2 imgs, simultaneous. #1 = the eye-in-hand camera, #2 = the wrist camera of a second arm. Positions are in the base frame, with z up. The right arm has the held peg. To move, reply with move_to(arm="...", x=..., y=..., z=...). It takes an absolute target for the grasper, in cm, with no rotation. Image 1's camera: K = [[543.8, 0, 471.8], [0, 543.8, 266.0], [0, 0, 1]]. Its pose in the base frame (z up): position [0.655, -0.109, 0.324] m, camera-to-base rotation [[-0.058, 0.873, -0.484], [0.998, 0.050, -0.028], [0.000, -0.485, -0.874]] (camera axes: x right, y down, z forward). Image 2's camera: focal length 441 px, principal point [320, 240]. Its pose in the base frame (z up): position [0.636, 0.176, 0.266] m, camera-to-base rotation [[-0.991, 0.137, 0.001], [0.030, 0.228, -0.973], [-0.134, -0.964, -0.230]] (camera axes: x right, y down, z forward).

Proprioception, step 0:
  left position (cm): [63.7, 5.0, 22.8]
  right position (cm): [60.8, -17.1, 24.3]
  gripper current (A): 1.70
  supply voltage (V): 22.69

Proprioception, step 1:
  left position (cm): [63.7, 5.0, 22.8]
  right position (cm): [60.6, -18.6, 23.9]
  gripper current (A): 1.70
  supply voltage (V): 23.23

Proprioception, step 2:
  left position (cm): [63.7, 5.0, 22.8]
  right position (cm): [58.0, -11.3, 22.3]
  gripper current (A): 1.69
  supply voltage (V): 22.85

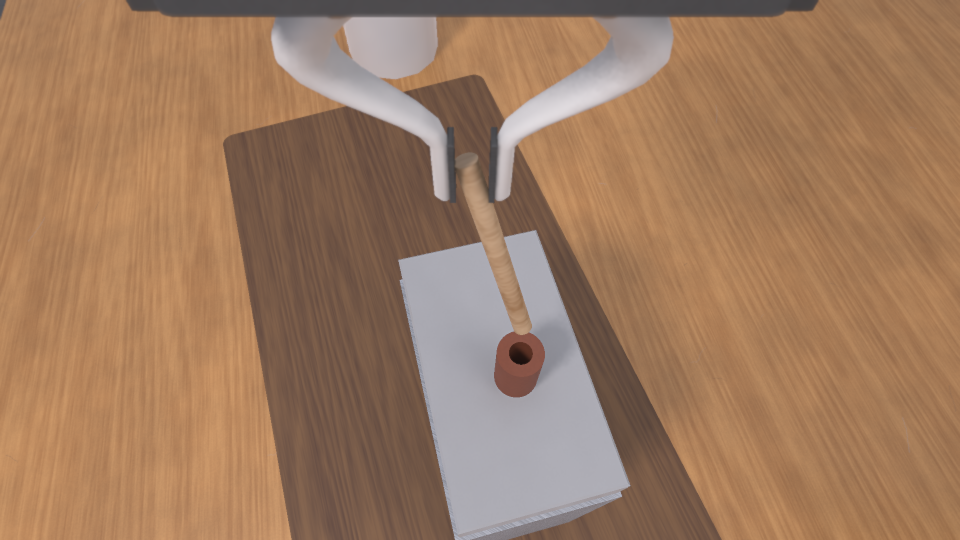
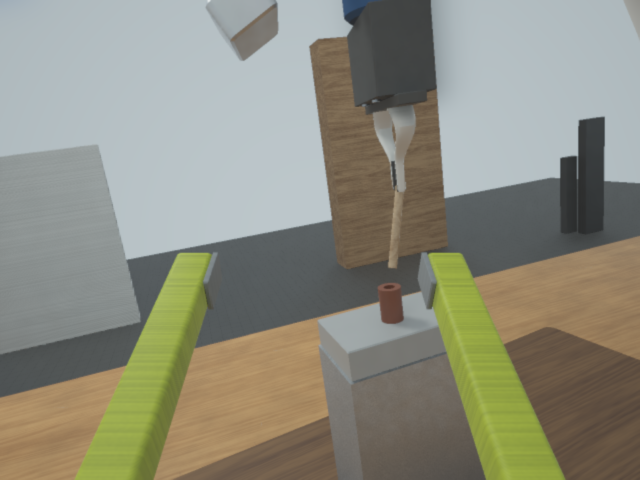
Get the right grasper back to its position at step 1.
move_to(arm="right", x=60.6, y=-18.6, z=23.9)

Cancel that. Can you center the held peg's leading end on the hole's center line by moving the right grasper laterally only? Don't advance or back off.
move_to(arm="right", x=58.4, y=-11.3, z=22.3)

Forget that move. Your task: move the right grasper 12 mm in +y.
move_to(arm="right", x=58.0, y=-10.1, z=22.3)
